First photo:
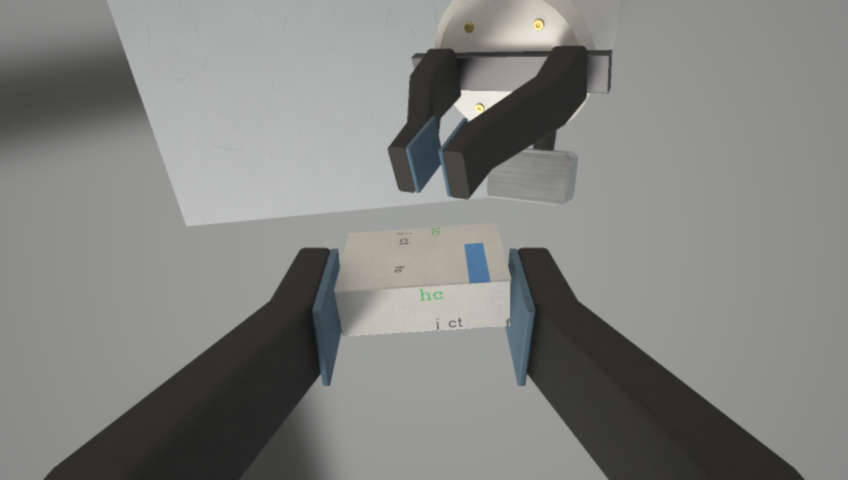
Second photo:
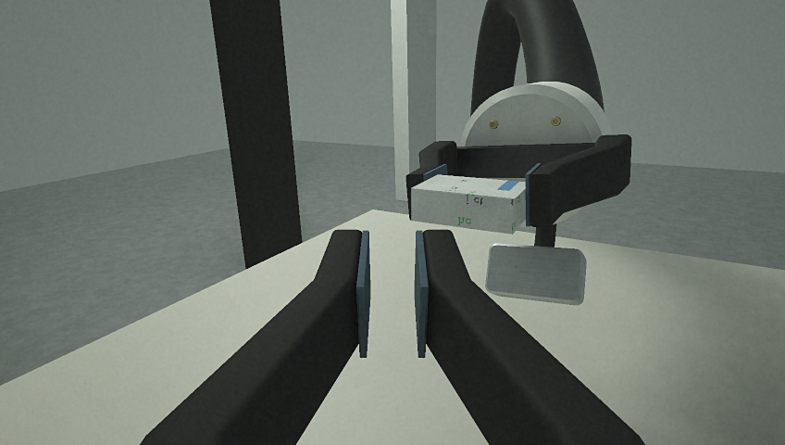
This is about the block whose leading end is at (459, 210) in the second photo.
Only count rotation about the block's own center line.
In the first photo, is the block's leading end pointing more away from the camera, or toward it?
away

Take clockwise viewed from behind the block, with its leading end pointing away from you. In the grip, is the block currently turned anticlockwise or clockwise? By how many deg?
anticlockwise, 5°
